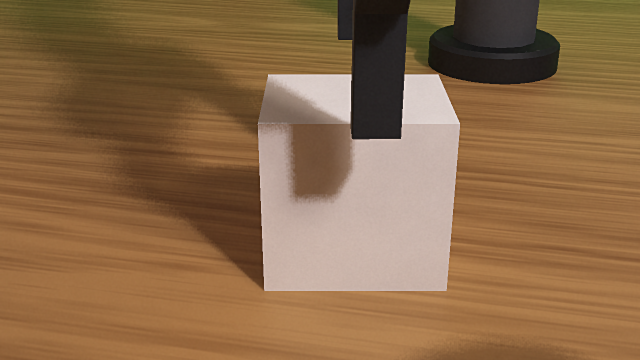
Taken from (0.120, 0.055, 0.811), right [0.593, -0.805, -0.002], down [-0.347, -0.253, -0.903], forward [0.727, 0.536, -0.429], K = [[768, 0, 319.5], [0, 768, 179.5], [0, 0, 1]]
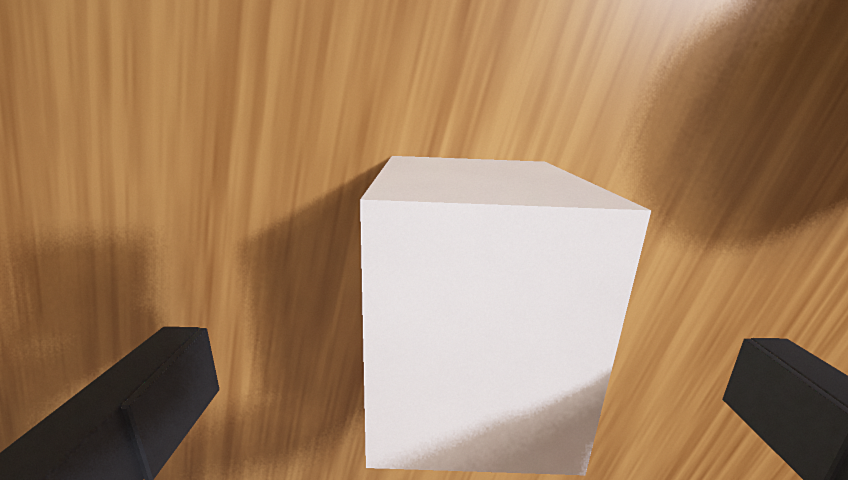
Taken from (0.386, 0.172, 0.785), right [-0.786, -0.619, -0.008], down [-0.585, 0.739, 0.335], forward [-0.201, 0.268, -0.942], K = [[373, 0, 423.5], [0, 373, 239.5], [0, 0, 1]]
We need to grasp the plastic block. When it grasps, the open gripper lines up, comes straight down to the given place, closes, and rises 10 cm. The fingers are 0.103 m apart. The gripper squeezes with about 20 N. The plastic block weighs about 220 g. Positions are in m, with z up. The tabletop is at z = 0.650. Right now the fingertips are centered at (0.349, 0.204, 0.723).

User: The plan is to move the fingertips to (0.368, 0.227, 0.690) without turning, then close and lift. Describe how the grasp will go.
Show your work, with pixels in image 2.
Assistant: Open fingertips: (183, 303) and (538, 310)
Their height above the table: 0.040 m
Way in: a finger hits the plastic block at (579, 345).
Answer: A finger hits the plastic block on the way in.
